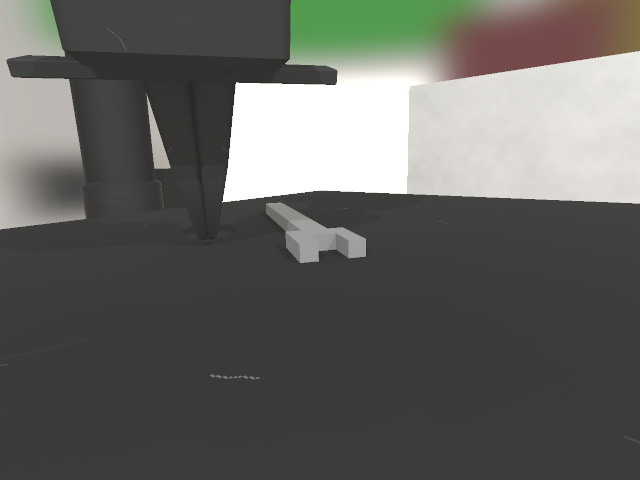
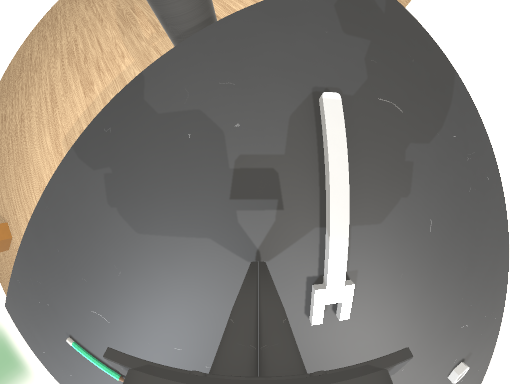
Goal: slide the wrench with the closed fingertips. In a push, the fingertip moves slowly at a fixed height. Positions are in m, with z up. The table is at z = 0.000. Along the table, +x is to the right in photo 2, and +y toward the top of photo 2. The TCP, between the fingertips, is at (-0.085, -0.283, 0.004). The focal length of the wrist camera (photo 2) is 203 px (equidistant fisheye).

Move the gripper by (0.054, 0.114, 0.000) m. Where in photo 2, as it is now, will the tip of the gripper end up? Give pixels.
(338, 89)

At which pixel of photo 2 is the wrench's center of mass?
(337, 226)

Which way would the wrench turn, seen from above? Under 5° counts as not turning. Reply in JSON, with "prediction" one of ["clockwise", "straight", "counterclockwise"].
{"prediction": "clockwise"}

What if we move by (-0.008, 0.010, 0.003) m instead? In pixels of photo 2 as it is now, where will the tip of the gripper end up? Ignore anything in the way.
(245, 250)
